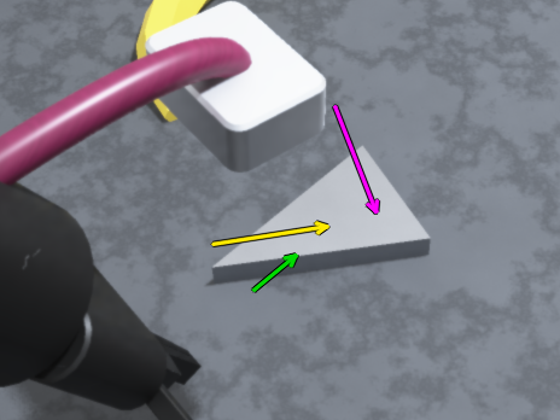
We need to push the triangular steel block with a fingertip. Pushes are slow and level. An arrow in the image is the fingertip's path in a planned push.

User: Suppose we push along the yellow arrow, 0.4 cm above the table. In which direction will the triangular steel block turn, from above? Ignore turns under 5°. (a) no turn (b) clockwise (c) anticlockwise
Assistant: c
